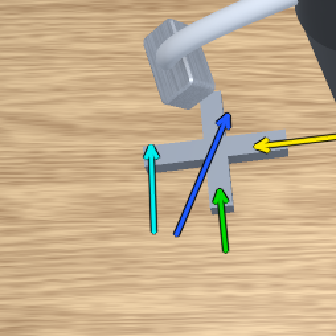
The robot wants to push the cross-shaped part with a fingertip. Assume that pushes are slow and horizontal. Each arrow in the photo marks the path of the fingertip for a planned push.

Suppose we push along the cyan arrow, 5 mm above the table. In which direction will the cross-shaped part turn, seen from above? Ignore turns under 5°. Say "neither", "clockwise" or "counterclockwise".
clockwise
